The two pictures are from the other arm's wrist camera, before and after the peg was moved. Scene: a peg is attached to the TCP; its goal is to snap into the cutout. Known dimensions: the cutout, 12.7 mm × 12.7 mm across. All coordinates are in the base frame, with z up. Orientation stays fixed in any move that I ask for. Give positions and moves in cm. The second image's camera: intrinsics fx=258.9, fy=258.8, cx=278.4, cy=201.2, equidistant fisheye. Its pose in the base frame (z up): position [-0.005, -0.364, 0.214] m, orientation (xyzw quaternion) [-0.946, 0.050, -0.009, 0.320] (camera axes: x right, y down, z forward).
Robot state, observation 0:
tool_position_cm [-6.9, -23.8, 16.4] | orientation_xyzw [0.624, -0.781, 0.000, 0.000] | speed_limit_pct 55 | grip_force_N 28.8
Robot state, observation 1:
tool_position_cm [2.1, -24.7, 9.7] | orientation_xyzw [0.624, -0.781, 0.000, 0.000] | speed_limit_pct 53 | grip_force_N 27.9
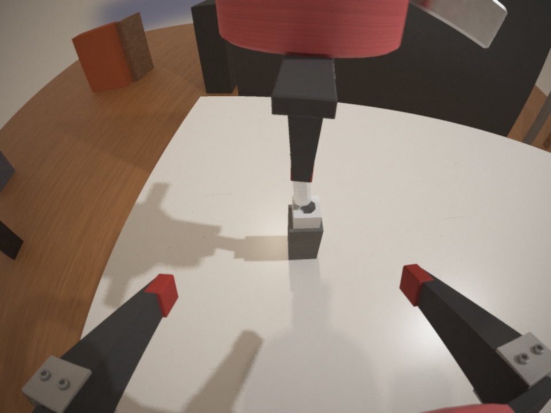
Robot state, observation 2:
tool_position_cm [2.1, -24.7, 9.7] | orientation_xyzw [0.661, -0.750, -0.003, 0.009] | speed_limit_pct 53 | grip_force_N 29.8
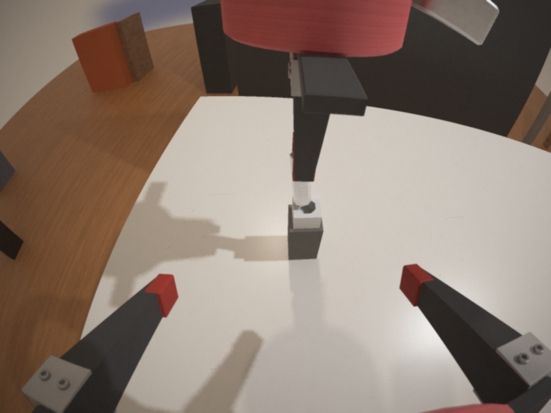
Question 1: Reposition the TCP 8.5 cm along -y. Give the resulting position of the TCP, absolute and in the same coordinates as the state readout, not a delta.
[2.1, -33.2, 9.7]
